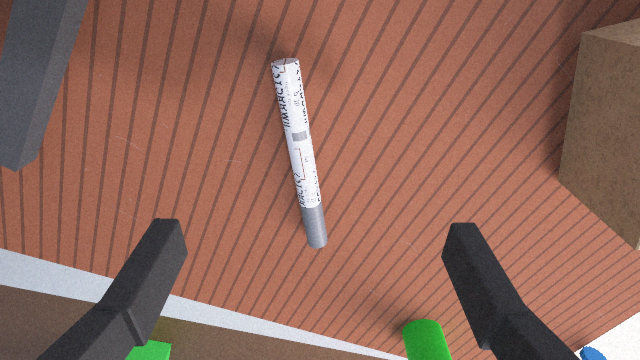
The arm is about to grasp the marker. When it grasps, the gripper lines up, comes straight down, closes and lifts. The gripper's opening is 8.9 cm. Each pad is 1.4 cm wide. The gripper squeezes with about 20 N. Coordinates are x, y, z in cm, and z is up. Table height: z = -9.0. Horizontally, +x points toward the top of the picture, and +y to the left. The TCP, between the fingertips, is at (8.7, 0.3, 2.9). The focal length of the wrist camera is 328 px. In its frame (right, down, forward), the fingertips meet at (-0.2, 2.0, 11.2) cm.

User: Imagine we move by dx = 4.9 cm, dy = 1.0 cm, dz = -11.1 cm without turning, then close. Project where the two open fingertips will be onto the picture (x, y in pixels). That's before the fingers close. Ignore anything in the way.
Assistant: (216, 29) and (380, 32)

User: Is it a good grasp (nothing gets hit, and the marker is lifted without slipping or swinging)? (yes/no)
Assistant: no
